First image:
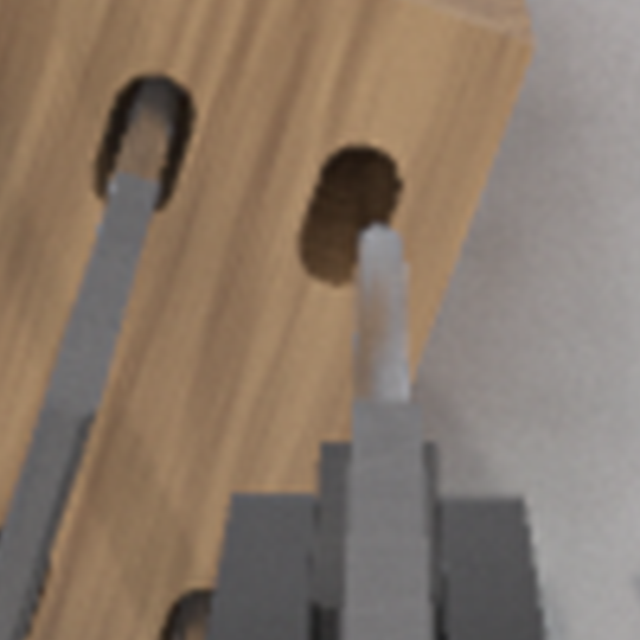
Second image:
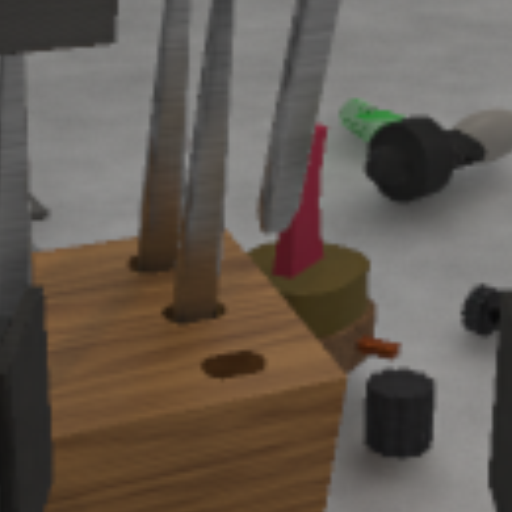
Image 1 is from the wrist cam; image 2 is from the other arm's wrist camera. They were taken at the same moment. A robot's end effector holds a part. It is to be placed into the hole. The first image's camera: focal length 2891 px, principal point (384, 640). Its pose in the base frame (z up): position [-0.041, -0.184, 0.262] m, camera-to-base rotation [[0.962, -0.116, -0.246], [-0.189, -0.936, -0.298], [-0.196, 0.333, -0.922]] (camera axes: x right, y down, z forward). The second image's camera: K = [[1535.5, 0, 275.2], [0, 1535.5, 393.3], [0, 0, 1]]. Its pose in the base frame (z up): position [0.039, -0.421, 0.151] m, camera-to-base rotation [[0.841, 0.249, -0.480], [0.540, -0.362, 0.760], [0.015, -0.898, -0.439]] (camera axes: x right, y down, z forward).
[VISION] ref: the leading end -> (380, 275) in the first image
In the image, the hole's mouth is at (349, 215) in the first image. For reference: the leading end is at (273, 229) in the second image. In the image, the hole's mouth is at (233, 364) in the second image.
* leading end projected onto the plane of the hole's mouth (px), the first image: (380, 175)
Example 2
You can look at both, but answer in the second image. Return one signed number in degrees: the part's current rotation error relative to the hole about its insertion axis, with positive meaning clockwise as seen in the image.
-18
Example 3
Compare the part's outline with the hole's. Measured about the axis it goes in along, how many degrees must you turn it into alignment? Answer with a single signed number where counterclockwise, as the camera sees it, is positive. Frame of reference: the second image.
-18 degrees
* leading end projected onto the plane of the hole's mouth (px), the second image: (257, 364)
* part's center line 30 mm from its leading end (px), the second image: (307, 56)
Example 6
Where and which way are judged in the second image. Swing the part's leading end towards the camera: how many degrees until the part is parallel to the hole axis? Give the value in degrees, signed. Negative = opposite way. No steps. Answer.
-4
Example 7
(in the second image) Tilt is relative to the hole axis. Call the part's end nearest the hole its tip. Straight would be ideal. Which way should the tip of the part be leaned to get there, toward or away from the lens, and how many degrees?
Away from the lens, 4°
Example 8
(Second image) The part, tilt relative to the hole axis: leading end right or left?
left
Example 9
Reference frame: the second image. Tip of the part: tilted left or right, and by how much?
Left by 3°
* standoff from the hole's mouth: 27 mm
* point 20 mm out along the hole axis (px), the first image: (346, 289)
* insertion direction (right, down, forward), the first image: [0.00, -0.40, 0.91]
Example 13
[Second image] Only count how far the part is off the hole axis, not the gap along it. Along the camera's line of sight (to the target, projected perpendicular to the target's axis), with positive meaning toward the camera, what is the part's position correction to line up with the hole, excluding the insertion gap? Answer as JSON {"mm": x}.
{"mm": 1}
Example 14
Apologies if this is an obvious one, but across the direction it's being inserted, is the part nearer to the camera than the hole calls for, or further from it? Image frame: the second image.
further
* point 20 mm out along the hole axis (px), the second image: (244, 267)
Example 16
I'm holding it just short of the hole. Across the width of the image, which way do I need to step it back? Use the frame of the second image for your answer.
To the left.
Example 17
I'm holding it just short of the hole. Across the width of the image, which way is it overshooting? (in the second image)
To the right.
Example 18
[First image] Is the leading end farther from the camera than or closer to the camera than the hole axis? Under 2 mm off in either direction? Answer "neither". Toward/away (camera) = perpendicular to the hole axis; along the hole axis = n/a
closer
